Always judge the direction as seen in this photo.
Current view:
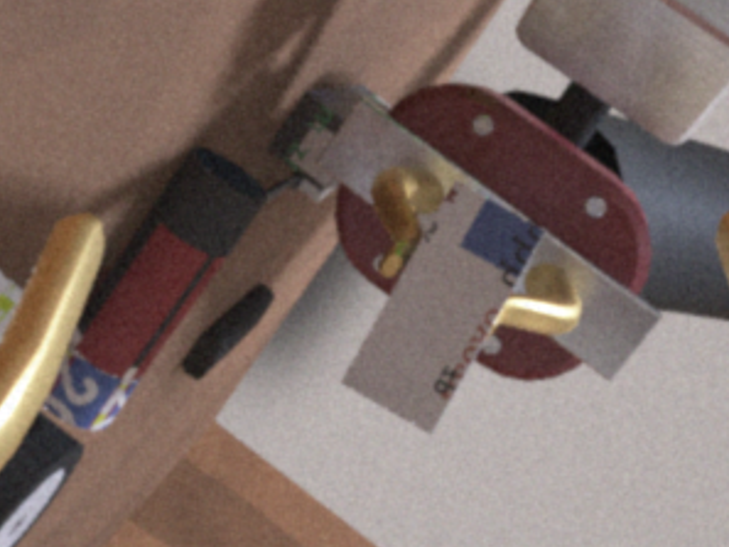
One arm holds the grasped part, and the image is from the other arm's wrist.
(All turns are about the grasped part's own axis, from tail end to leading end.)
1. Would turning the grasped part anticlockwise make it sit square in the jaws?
No
